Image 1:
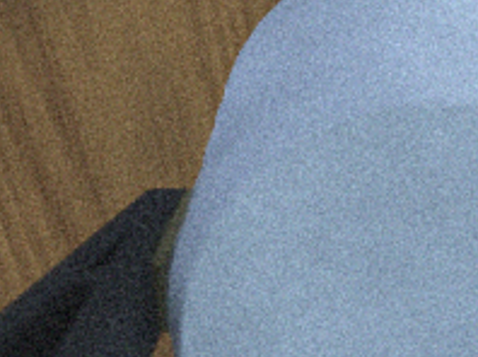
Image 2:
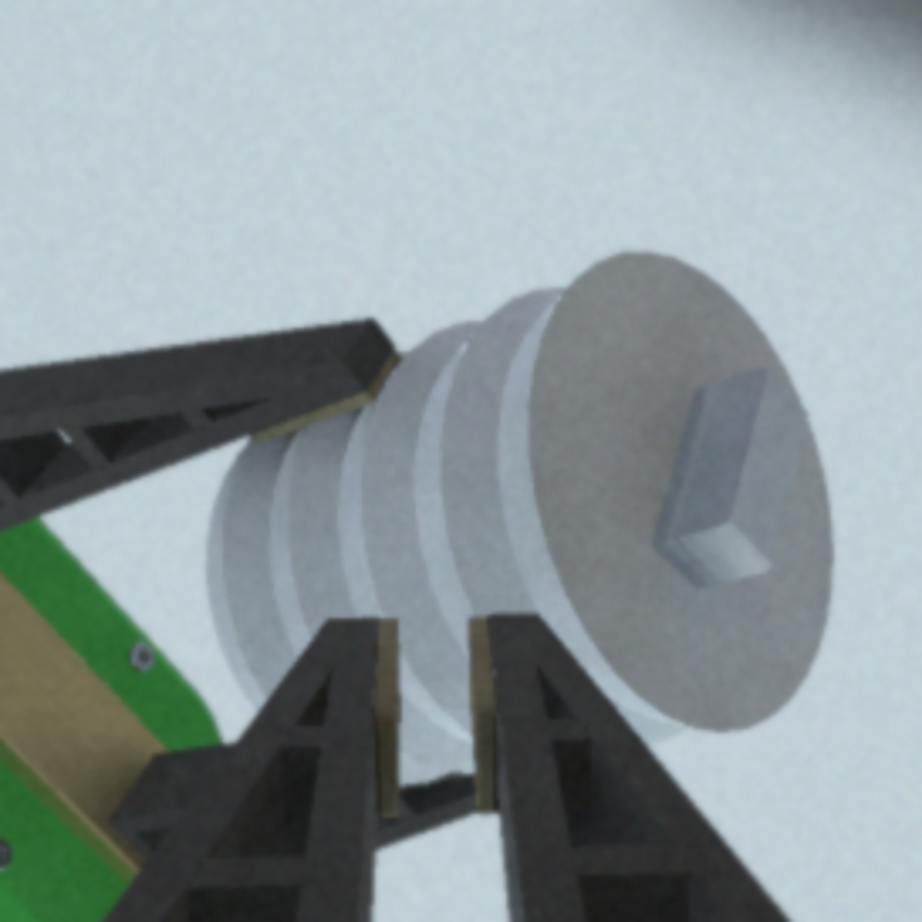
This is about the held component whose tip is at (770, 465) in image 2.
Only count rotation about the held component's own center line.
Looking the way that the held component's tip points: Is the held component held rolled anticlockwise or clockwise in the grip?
Clockwise

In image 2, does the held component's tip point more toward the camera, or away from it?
Toward
